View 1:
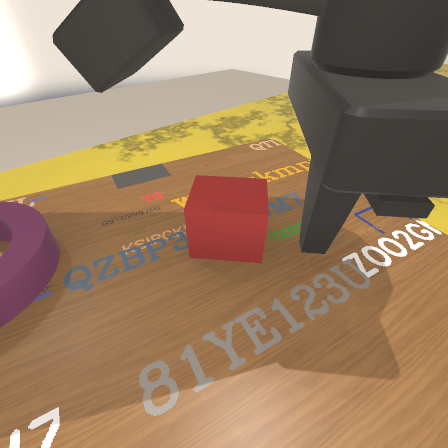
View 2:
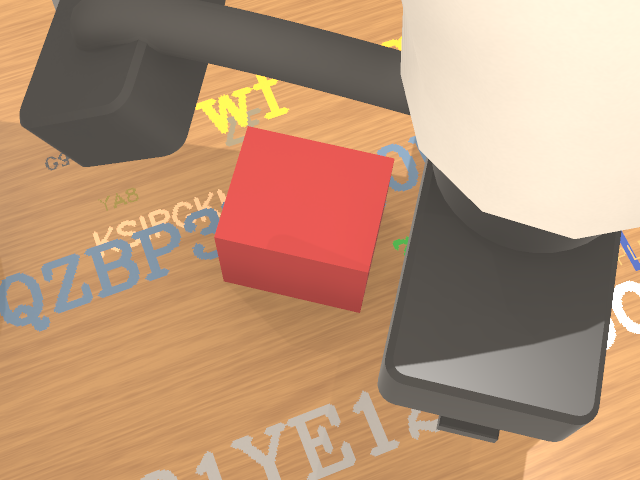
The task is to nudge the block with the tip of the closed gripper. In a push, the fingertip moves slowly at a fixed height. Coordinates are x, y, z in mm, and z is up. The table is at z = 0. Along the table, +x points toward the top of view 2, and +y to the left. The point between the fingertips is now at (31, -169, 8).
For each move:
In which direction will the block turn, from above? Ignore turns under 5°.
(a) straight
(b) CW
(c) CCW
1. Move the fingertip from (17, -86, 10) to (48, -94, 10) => b
